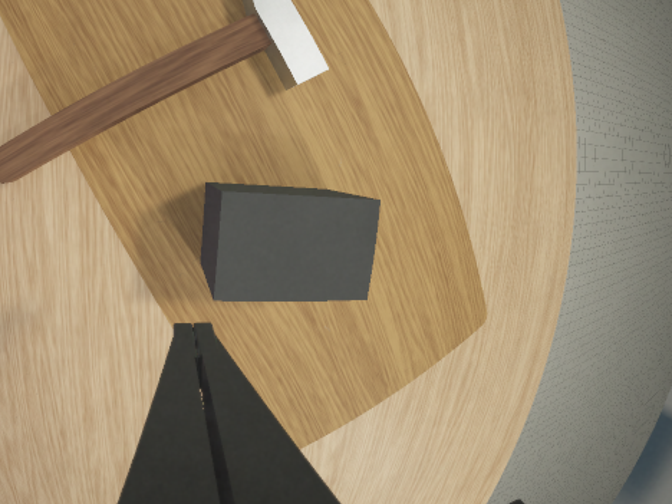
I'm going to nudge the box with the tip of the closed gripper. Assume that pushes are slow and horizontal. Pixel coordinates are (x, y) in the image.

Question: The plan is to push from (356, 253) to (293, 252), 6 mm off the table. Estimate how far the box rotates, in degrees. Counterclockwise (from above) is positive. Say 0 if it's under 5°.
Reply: -11
